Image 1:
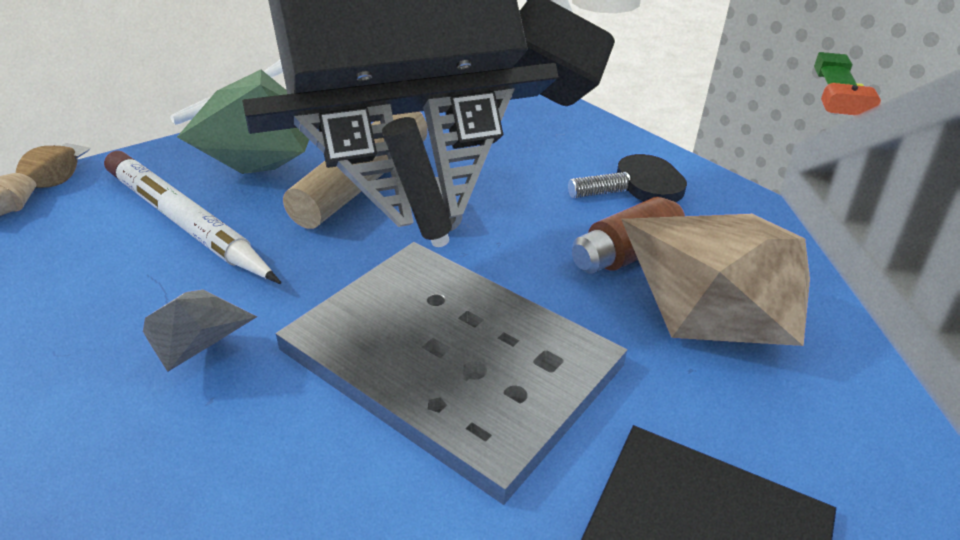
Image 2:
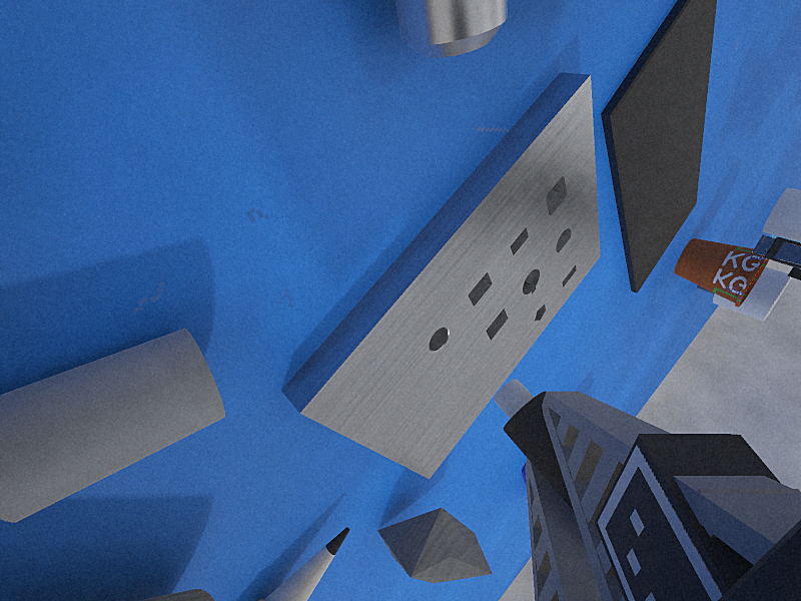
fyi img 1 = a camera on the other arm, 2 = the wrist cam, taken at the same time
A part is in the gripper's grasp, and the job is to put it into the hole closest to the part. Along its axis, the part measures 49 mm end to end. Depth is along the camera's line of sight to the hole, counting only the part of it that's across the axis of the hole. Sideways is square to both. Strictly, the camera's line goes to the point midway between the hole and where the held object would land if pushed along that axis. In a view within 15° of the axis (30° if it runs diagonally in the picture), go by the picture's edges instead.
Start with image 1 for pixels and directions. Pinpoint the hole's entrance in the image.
(435, 299)

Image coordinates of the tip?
(441, 241)

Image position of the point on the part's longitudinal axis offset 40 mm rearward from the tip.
(407, 149)

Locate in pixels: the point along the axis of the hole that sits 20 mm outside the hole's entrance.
(435, 258)

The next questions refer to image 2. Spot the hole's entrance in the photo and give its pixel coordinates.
(439, 339)

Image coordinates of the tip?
(504, 389)

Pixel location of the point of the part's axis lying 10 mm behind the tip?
(540, 427)

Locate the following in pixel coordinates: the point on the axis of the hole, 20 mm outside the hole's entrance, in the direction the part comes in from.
(502, 382)

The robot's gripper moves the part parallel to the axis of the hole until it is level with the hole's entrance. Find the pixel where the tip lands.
(426, 335)

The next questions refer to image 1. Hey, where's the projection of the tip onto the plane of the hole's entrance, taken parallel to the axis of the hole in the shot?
(441, 290)

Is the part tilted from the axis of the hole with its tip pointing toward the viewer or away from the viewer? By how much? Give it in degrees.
away, 1°

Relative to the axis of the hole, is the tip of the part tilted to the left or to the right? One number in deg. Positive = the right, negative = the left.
16

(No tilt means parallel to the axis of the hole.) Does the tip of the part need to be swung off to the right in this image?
No.

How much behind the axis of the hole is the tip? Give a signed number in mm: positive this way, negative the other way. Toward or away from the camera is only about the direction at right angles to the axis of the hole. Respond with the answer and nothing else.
5.5

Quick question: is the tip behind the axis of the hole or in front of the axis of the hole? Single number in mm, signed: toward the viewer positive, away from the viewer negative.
-5.5
